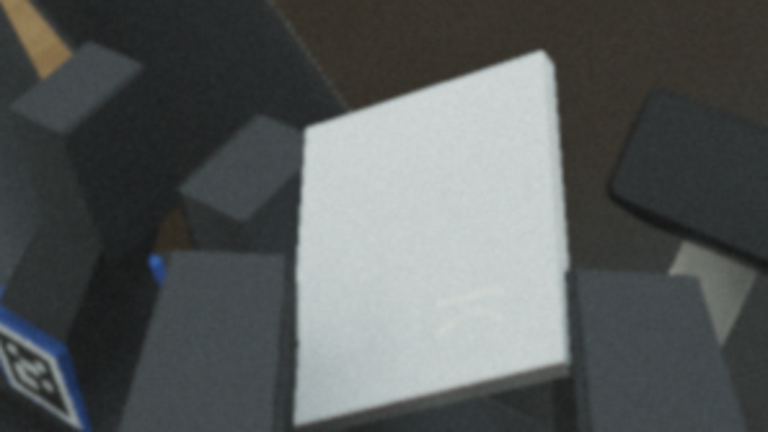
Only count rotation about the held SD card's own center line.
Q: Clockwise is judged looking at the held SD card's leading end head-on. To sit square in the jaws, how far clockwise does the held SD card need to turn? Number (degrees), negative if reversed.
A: -29

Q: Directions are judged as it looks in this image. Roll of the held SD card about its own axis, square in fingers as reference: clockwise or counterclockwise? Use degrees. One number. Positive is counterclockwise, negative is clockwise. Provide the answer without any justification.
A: 29

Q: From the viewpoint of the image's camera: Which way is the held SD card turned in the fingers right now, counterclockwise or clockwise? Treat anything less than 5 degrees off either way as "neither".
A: counterclockwise

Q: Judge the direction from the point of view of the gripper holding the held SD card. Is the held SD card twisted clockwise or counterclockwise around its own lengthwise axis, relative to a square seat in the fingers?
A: counterclockwise
